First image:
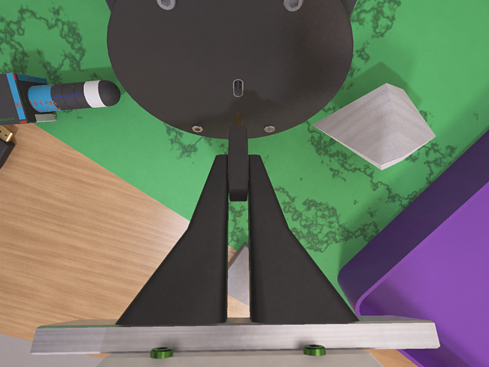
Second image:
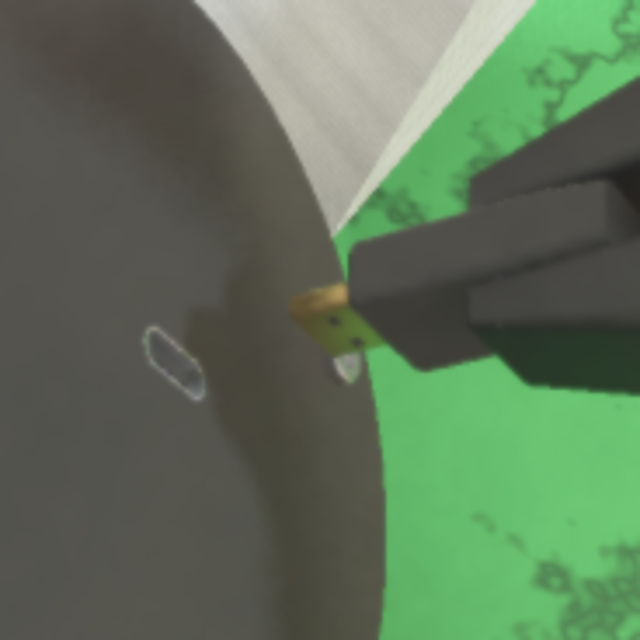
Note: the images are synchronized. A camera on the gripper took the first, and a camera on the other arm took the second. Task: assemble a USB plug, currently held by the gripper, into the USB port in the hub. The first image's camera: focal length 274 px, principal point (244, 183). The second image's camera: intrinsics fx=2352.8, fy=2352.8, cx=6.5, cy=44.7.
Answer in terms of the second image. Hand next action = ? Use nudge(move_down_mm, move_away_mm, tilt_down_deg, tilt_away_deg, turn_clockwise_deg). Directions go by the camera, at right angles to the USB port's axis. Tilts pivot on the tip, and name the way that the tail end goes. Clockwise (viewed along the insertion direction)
nudge(0.1, 0.3, 0, 0, 0)
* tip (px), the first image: (238, 118)
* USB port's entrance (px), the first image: (238, 88)
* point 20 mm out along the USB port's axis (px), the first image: (238, 133)
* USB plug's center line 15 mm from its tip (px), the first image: (238, 155)
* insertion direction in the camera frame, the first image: [-0.01, -0.93, 0.38]
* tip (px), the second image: (312, 327)
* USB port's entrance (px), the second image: (175, 363)
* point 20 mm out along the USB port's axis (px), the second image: (373, 313)
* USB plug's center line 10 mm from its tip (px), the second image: (416, 301)
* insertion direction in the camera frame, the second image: [-0.79, 0.28, 0.54]
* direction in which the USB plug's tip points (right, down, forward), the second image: [-0.79, 0.28, 0.54]
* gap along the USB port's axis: 14.2 mm
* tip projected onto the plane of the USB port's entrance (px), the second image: (173, 363)
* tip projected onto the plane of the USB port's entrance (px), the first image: (238, 87)
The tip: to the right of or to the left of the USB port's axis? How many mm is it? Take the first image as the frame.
0.1 mm left
